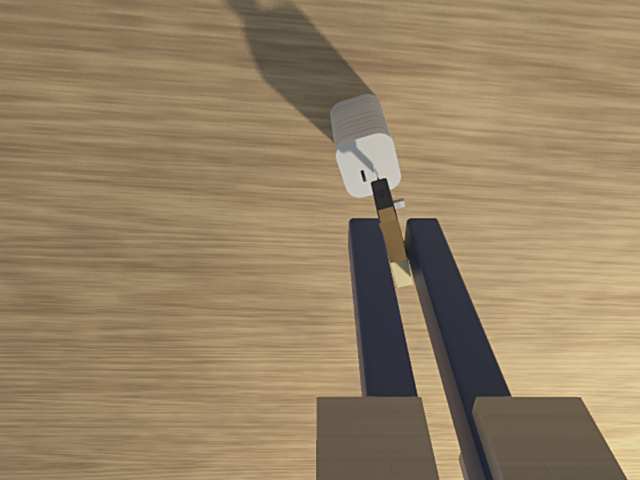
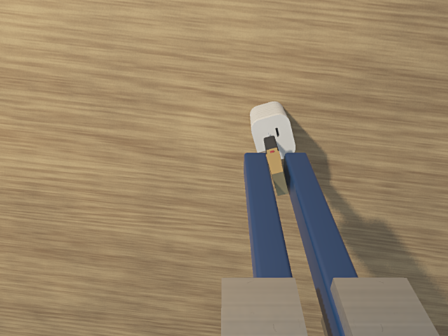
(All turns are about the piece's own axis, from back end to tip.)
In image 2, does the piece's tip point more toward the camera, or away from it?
away
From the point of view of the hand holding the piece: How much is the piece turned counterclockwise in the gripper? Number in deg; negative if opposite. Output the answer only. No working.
17
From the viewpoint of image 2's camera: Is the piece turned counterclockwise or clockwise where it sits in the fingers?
counterclockwise
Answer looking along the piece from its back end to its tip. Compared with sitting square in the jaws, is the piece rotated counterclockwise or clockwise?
counterclockwise
